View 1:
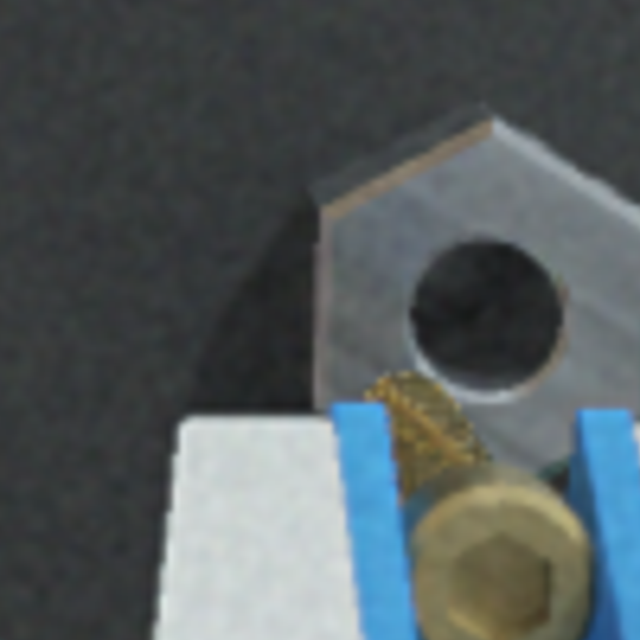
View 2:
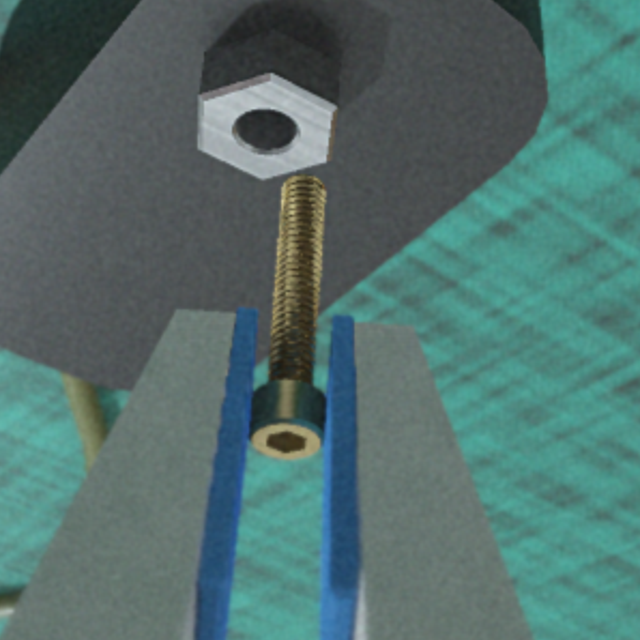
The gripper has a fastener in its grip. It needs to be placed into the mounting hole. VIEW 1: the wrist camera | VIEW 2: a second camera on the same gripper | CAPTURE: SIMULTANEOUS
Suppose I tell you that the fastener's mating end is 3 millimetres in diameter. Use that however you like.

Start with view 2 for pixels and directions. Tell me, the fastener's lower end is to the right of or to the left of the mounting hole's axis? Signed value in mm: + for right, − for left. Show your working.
Tip at (304, 186), mounting hole at (266, 132)
Gap along the axis ≈ 6.6 mm
Pushed straight in, it lands at (309, 117)
Its miss has a component of 41.5 px right
Scale that way ≈ 13.81 px/mm
Offset = 41.5 / 13.81 = 3.0 mm
Answer: 3.0
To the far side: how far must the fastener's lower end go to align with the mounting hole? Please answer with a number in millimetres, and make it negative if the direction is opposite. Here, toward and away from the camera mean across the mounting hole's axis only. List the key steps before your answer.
Tip at (304, 186), mounting hole at (266, 132)
Gap along the axis ≈ 6.6 mm
Pushed straight in, it lands at (309, 117)
Its miss has a component of 18.3 px to the near side
Scale that way ≈ 9.39 px/mm
Offset = 18.3 / 9.39 = 1.9 mm
Answer: 1.9
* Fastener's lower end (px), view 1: (407, 423)
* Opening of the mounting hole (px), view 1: (487, 317)
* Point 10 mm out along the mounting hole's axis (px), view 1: (534, 379)
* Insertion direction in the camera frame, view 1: [0.00, 0.06, 1.00]
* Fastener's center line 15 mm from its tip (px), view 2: (291, 372)
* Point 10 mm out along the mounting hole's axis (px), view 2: (255, 240)
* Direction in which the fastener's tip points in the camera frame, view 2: [0.05, -0.75, 0.66]
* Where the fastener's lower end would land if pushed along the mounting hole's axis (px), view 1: (383, 381)
